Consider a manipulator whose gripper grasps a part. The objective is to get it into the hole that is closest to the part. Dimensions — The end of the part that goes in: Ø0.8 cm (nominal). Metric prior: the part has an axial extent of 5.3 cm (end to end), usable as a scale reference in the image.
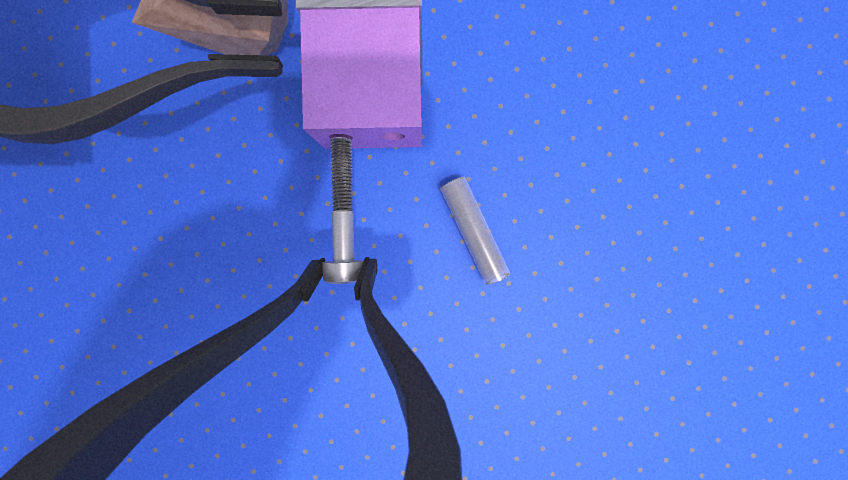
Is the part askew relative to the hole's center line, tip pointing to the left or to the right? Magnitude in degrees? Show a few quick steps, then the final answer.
Tip at (341, 139)
50 mm back along its center line: (344, 274)
If it were straight, that would be at (344, 274)
The difference has a component of 0.0 px to the left
At about 2.76 px/mm, that's 0.0 / 2.76 = 0.0 mm
Its back end leans asin(0.0 / 50) = 0° that way
So: 0°

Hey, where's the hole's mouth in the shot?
(340, 137)

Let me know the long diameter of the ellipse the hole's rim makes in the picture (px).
24 px

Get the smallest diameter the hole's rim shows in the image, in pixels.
7 px

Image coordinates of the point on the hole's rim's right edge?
(352, 138)

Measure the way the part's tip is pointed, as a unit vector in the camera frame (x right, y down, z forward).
[-0.02, -1.00, -0.01]

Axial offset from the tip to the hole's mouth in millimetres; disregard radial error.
0.8 mm

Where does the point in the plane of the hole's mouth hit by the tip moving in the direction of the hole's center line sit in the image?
(340, 137)

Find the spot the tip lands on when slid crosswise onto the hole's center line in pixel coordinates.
(341, 139)

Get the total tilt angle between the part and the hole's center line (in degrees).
0°
